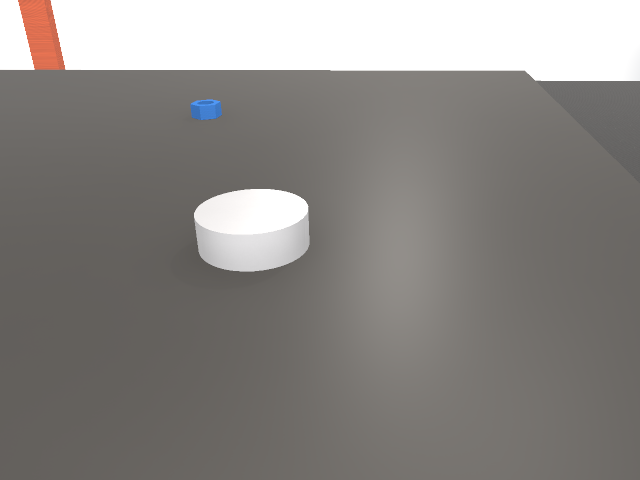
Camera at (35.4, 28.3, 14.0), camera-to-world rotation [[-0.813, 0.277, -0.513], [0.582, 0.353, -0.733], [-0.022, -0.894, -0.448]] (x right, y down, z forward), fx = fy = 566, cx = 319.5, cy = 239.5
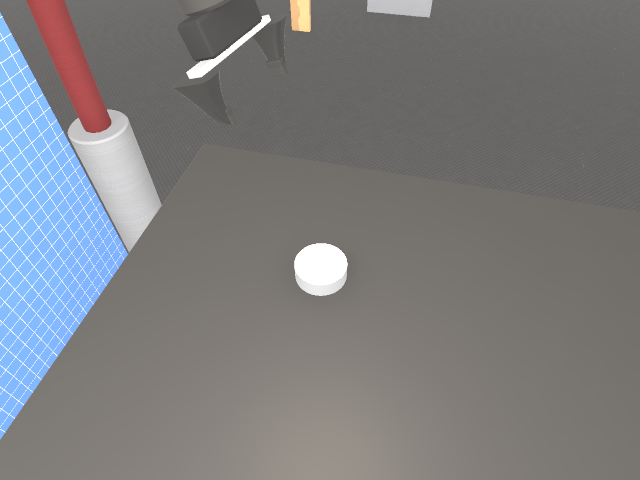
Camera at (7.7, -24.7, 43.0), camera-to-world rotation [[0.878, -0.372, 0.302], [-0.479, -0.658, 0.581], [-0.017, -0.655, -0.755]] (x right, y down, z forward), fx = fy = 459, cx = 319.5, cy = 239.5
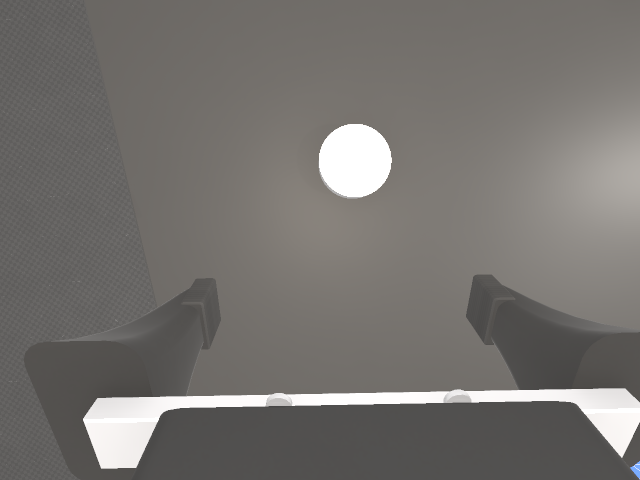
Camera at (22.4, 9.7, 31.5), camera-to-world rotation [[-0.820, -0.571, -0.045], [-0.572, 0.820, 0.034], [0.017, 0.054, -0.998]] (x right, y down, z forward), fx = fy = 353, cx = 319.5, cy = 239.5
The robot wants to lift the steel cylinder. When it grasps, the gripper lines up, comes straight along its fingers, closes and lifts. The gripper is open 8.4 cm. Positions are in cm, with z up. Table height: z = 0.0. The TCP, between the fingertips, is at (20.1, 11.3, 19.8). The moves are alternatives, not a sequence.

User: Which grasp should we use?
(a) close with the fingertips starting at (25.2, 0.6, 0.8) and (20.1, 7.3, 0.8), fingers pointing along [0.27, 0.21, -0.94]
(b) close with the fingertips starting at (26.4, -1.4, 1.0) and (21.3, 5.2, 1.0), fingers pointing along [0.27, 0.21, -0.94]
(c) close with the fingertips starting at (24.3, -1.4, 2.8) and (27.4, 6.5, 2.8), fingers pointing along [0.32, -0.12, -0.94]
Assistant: (a)
